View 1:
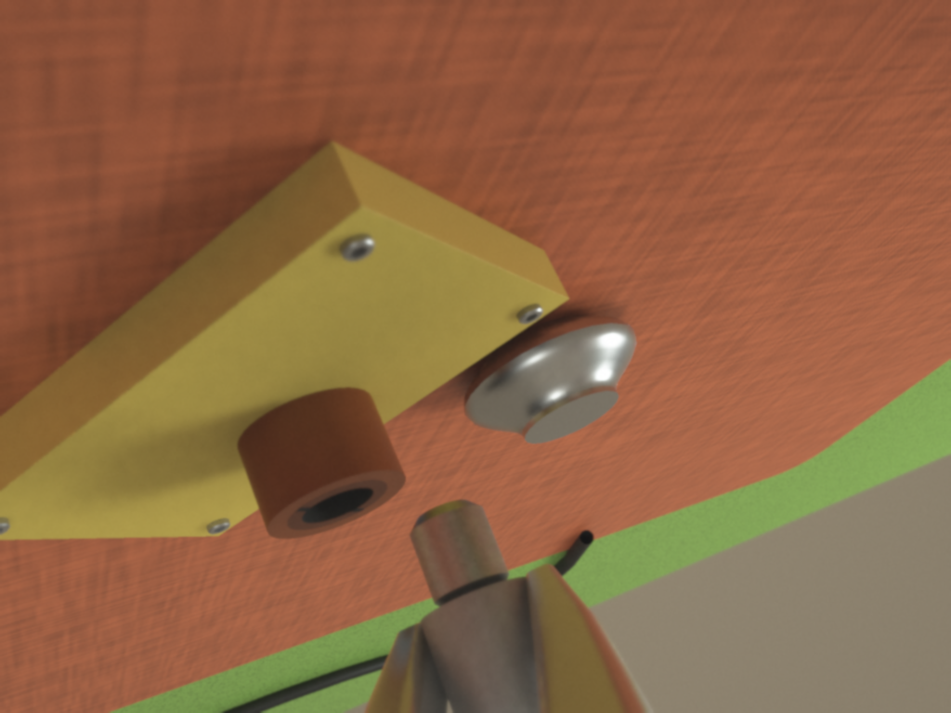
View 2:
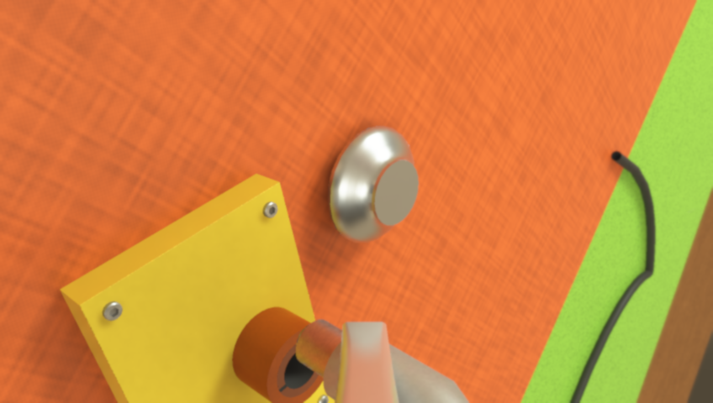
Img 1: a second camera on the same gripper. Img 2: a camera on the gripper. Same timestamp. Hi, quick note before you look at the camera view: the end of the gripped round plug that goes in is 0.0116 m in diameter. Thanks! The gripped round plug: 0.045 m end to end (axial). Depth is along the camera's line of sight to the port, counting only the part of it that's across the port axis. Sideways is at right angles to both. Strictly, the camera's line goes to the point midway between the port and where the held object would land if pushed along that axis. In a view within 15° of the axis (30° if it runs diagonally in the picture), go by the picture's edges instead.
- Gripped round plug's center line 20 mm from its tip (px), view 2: (369, 376)
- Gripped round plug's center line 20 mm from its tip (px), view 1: (491, 640)
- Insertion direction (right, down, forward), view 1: [-0.40, -0.84, 0.37]
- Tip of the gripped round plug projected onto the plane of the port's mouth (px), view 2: (281, 322)
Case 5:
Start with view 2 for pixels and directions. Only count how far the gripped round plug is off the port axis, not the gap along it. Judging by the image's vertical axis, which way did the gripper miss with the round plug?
Up
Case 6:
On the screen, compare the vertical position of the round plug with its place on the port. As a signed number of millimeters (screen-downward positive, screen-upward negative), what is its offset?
-7 mm
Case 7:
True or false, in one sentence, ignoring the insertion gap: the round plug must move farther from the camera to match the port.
True, it must move farther from the camera.
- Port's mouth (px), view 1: (337, 505)
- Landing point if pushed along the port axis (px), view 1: (415, 449)
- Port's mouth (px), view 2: (301, 367)
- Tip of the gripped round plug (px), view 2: (308, 338)
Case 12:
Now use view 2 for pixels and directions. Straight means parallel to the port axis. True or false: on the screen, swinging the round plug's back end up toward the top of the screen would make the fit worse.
False
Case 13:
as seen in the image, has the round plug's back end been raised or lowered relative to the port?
it's been lowered.
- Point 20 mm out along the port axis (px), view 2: (354, 401)
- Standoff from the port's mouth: 10 mm
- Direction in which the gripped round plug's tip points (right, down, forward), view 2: [-0.72, -0.30, 0.63]
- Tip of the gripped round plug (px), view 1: (442, 511)
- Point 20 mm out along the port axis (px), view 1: (383, 622)
